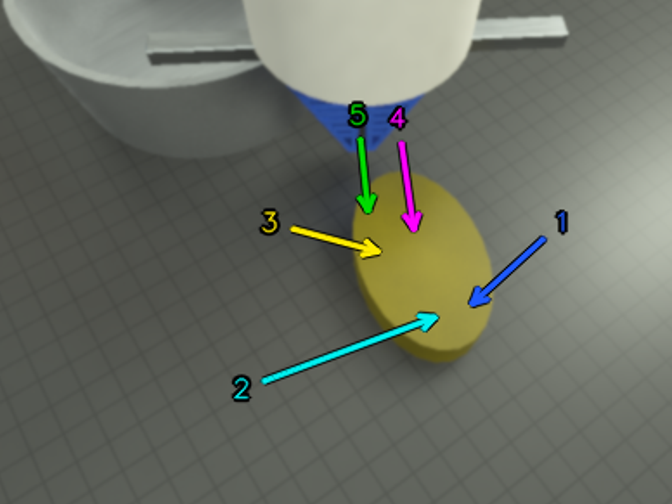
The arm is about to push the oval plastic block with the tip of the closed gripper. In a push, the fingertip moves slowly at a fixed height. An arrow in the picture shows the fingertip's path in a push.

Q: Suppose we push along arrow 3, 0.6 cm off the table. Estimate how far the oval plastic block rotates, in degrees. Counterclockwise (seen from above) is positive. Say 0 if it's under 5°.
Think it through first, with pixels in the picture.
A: The push goes from (293, 228) to (377, 251).
In the picture, it goes mostly right.
The center of mass is at (419, 262).
The push's line passes through the center of mass.
Pushing right, through the center of mass, slides it with almost no turn.
Answer: 0
